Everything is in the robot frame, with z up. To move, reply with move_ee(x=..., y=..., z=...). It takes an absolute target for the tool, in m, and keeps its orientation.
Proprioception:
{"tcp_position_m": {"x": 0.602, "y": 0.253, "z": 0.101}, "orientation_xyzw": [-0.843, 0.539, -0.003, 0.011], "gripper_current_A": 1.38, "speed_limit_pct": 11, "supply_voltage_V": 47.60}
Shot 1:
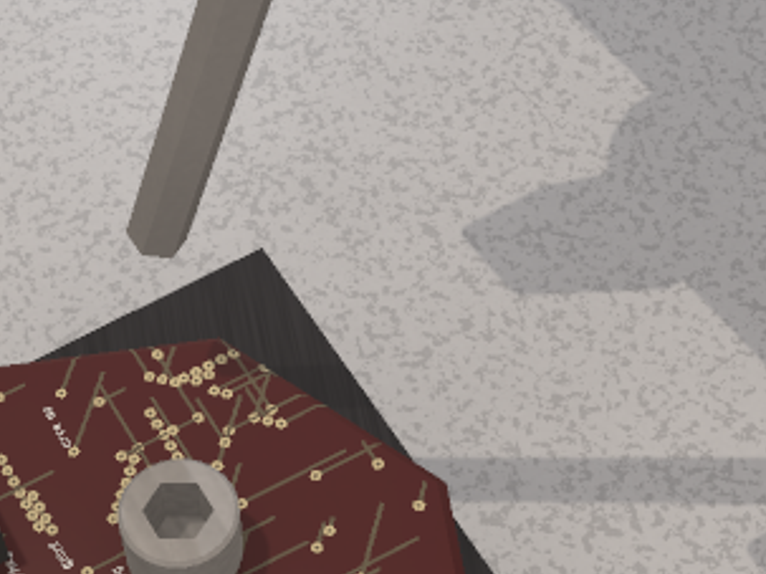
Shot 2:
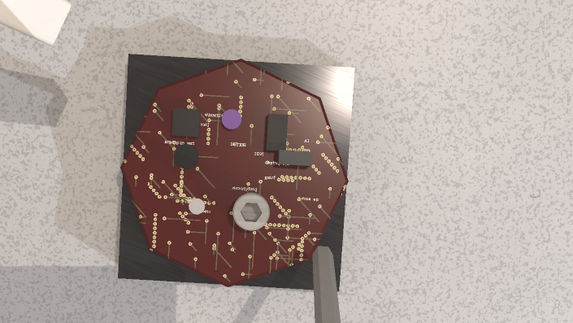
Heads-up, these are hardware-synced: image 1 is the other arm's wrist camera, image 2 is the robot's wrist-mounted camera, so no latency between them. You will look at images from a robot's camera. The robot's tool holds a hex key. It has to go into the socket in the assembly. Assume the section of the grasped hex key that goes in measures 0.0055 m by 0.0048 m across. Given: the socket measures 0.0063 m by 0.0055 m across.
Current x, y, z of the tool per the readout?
{"x": 0.602, "y": 0.253, "z": 0.101}
